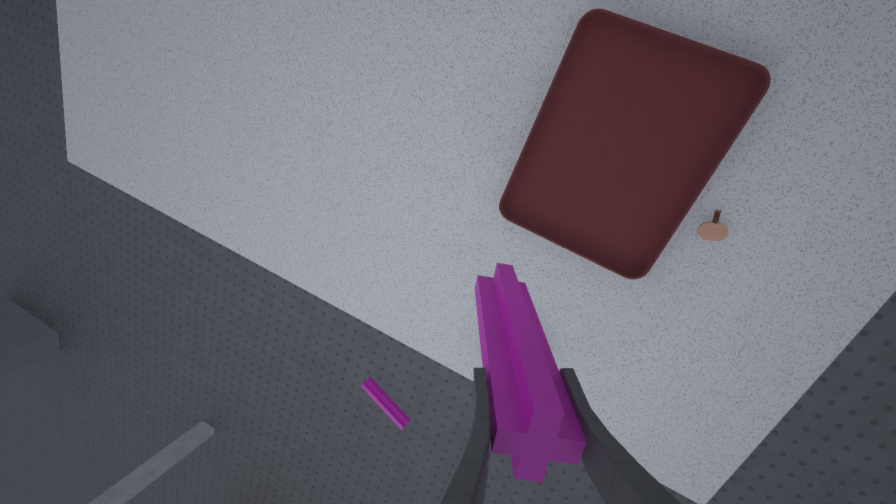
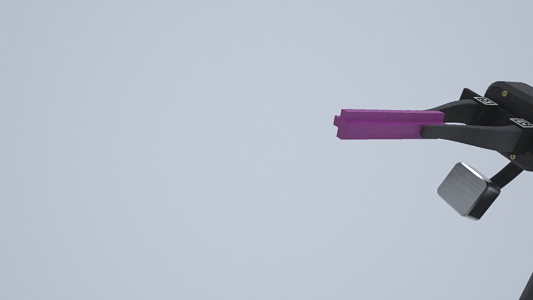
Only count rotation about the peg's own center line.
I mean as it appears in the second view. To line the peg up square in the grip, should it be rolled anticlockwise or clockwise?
Clockwise
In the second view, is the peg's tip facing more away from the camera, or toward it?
Toward
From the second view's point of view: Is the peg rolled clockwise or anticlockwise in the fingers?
Anticlockwise
